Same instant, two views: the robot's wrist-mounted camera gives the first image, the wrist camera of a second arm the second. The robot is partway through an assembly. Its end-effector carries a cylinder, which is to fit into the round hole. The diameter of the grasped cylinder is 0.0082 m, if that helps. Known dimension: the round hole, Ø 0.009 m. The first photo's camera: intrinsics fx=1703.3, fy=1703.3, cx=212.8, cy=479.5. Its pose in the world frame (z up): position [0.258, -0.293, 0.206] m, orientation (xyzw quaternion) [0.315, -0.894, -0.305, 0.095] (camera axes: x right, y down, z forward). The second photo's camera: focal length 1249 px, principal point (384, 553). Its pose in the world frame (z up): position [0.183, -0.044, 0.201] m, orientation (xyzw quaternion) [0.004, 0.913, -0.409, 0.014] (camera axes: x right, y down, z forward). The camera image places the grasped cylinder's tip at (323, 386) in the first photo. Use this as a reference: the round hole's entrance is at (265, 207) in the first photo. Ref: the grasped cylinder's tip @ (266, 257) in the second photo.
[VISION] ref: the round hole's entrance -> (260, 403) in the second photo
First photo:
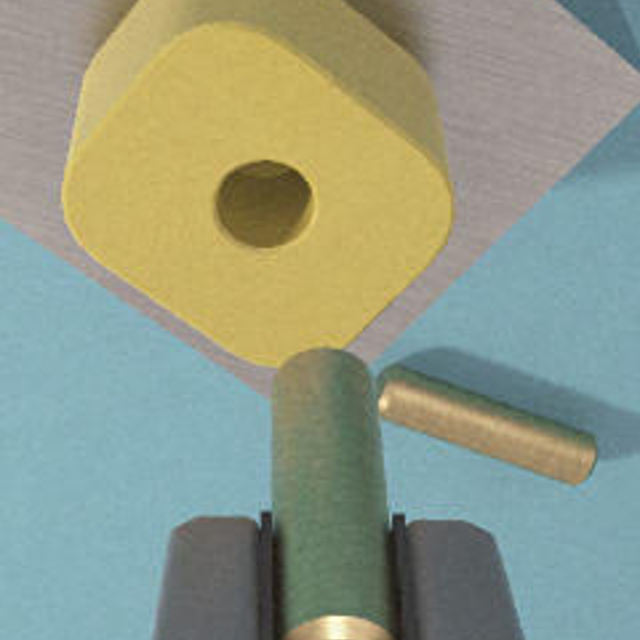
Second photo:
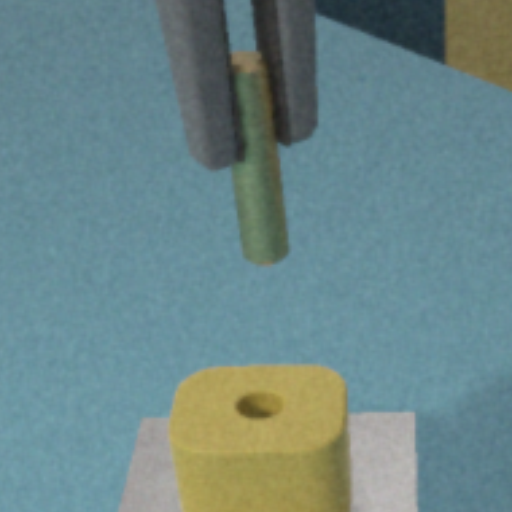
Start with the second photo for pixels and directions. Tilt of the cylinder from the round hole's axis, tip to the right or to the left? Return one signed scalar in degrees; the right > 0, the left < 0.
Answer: 1
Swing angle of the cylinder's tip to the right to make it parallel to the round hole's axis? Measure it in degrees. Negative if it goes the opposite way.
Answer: -1
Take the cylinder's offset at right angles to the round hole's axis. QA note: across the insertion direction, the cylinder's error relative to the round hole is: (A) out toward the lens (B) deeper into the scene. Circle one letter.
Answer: B
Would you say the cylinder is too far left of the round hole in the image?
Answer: No
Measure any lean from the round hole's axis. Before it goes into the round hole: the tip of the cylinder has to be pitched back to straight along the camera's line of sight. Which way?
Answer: Away from the lens
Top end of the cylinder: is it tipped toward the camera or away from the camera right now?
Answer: away
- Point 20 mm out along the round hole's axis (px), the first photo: (265, 323)
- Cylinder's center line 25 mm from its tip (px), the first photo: (333, 587)
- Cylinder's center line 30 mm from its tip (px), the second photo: (244, 82)
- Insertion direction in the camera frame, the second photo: [0.03, 0.75, 0.67]
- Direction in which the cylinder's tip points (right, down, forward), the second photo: [0.05, 0.76, 0.64]
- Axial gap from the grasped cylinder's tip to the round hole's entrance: 28.7 mm
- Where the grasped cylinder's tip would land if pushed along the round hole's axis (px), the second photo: (280, 395)
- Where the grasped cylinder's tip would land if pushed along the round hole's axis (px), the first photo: (314, 209)
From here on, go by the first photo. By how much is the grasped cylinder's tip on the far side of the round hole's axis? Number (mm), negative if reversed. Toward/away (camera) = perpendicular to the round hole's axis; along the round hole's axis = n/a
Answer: 0.4
